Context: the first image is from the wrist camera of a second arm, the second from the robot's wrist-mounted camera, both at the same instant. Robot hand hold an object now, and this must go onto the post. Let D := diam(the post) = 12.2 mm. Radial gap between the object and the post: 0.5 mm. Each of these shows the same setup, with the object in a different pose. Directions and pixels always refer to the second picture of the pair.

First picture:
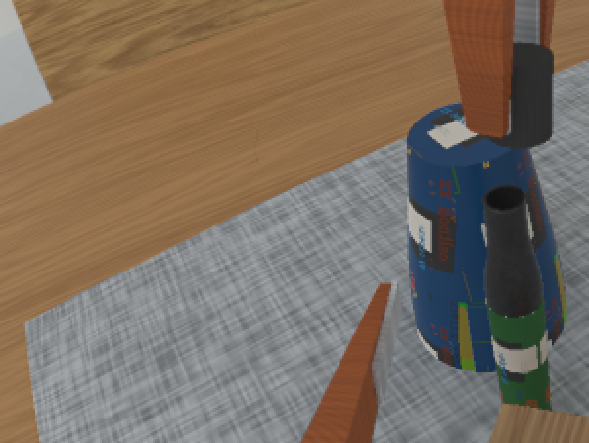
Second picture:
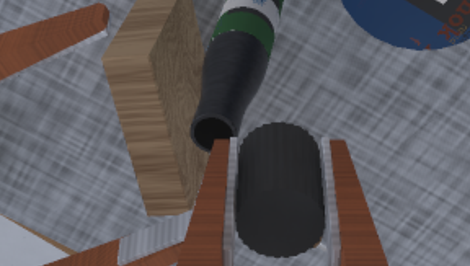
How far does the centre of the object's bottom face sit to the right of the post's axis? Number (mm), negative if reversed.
+16.7
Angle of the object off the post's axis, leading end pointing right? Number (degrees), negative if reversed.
-7
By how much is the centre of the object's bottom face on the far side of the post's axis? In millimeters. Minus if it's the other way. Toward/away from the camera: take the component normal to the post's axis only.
-5.9
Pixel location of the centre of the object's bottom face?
(279, 155)
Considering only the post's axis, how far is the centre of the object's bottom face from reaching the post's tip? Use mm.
10.0 mm

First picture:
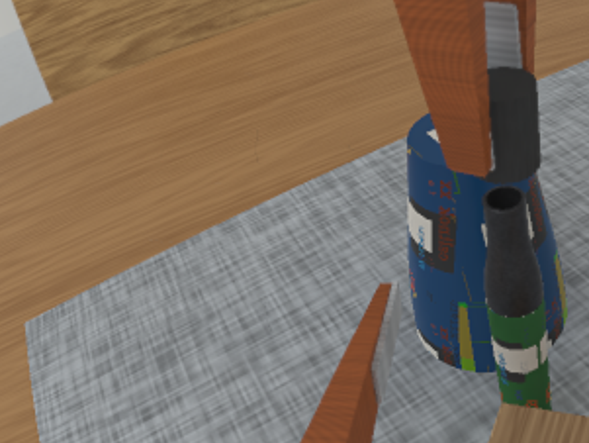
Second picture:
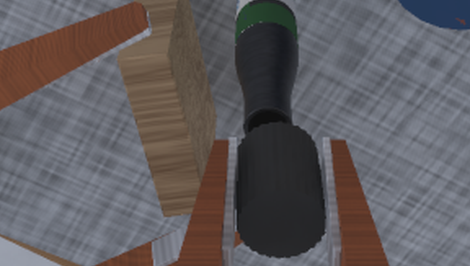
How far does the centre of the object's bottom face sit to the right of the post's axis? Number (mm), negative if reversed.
+2.0
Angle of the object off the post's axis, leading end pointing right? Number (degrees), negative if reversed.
-1
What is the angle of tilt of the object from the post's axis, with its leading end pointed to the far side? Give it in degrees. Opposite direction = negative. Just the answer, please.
0
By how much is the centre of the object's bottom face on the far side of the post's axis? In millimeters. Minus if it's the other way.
+0.5
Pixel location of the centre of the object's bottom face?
(277, 155)
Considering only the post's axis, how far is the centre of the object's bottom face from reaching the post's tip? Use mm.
10.5 mm

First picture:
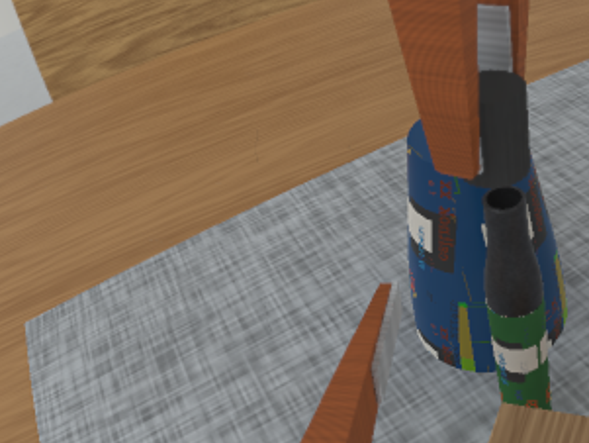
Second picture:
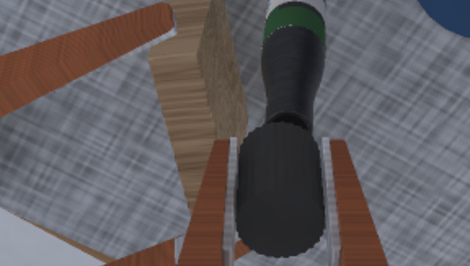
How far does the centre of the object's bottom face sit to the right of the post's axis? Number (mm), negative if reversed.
-1.8
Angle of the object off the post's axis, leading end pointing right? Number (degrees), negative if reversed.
-3
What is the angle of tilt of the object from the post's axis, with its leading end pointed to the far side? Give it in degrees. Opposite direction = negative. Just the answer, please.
0
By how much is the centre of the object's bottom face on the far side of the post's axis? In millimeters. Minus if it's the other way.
-0.8
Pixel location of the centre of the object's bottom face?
(279, 155)
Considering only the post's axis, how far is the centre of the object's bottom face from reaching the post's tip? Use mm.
11.1 mm
